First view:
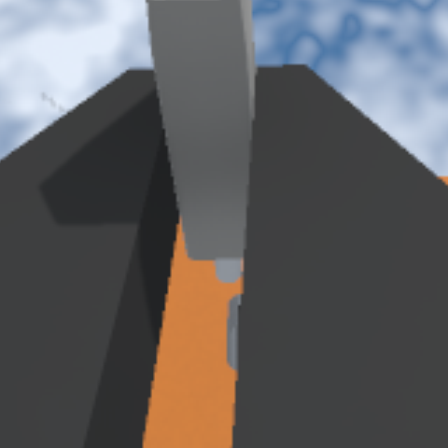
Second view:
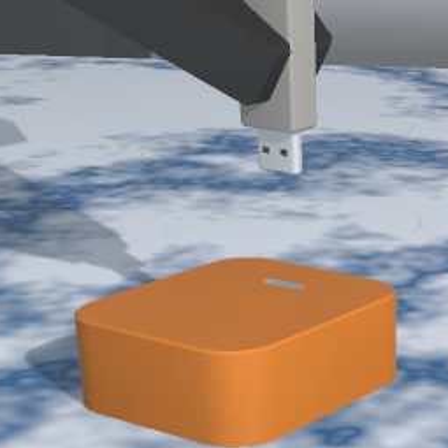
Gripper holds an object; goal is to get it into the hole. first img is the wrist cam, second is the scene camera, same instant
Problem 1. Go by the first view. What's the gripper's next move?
It's lined up and straight, so slide it straight in.
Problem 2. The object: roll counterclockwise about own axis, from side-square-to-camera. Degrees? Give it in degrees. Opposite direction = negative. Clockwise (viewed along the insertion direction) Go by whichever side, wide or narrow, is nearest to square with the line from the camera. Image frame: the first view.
-7
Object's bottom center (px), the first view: (229, 243)
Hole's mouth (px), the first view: (240, 331)
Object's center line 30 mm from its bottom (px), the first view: (207, 50)
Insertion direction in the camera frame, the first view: [0.02, 0.68, 0.73]
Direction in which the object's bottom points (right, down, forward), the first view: [0.02, 0.68, 0.73]
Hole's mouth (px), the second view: (284, 284)
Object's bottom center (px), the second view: (280, 170)
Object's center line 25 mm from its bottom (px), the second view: (274, 10)
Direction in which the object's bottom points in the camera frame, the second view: [-0.02, 0.91, 0.40]
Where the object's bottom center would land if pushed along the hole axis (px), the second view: (284, 284)
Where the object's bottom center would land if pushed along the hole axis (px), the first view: (239, 330)
